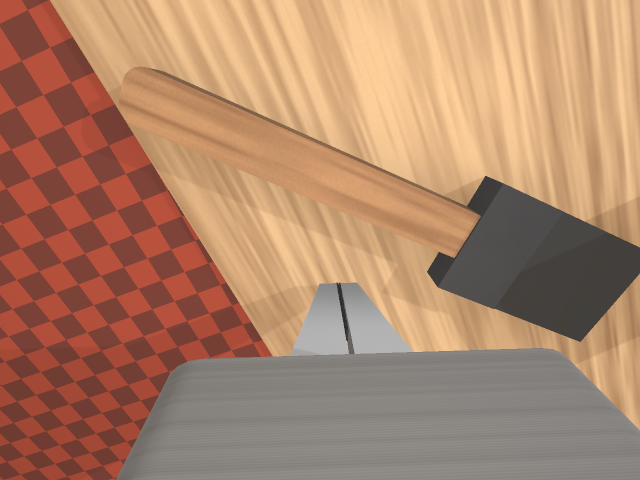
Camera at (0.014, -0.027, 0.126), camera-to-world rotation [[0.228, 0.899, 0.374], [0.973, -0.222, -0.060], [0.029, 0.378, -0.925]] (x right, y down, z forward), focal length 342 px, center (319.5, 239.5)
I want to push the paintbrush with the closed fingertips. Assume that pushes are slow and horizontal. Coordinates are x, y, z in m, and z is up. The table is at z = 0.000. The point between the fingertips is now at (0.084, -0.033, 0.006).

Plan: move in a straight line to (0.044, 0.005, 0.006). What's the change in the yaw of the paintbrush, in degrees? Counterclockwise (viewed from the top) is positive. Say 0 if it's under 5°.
-19

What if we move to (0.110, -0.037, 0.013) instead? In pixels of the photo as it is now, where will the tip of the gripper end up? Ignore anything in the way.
(343, 352)

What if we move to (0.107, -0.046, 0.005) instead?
(319, 336)

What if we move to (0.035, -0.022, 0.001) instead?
(336, 159)
